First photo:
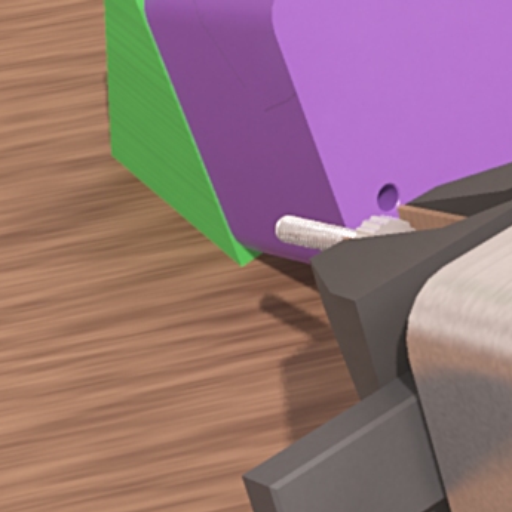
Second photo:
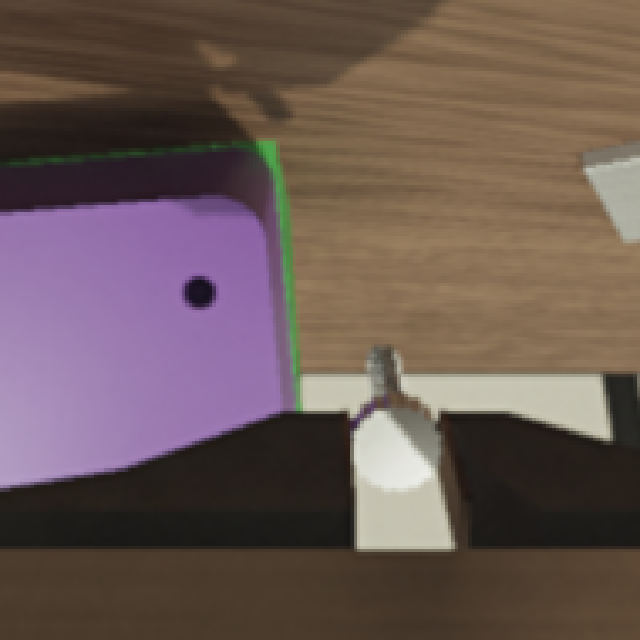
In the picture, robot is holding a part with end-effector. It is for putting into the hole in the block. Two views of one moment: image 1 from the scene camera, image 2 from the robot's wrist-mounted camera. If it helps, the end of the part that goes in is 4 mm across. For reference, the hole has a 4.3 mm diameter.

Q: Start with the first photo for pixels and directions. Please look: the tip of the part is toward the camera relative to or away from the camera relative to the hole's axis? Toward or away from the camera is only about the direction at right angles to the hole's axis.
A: toward
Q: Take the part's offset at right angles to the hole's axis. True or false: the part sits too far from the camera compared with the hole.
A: False
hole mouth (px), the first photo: (388, 198)
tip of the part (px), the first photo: (285, 228)
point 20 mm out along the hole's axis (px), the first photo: (474, 214)
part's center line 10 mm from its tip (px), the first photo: (327, 238)
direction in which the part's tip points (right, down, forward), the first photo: [-0.58, -0.19, 0.80]
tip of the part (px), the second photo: (382, 358)
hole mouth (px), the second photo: (199, 292)
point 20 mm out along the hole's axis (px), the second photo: (179, 348)
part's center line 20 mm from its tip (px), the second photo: (393, 428)
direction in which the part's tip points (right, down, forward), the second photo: [0.00, -0.20, 0.98]
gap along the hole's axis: 6.0 mm
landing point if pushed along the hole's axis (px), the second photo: (379, 340)
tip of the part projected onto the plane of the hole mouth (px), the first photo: (262, 223)
